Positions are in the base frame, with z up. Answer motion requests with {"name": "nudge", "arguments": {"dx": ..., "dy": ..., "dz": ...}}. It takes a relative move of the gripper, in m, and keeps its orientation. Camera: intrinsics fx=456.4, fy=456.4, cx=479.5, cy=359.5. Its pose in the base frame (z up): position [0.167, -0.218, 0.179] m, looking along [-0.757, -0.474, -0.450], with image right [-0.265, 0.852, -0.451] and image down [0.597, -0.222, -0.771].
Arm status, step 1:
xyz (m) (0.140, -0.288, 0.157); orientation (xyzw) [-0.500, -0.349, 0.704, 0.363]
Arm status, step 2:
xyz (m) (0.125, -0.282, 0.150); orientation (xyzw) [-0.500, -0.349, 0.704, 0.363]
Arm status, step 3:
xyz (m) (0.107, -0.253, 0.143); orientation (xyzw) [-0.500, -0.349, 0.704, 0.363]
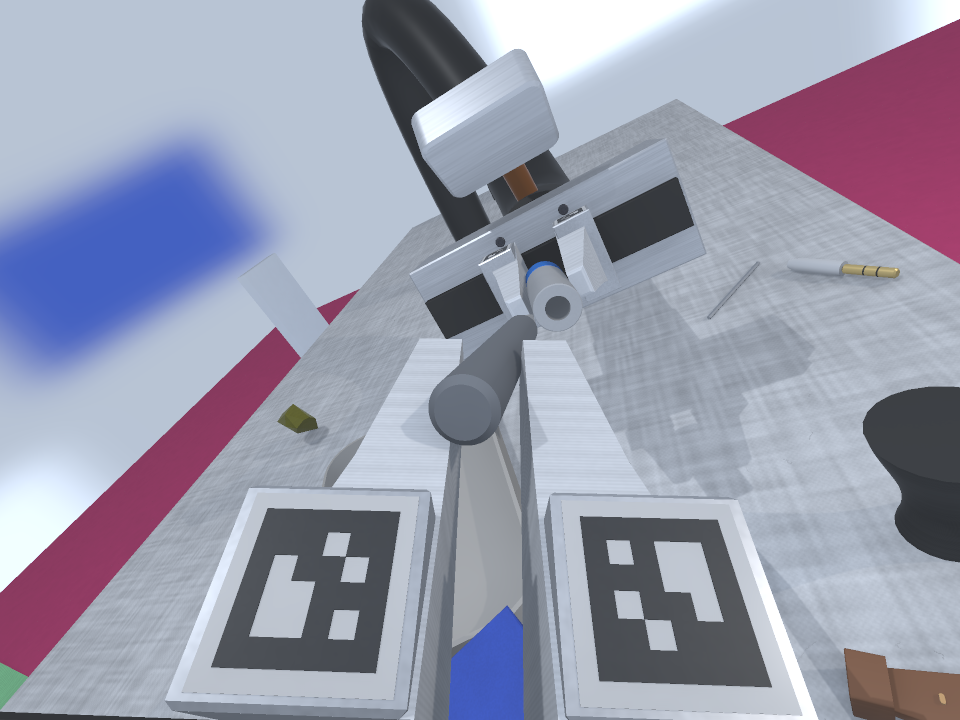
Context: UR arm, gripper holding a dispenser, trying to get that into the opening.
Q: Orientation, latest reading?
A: [-0.500, -0.349, 0.704, 0.363]
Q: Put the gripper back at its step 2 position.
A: {"name": "nudge", "arguments": {"dx": 0.018, "dy": -0.029, "dz": 0.007}}
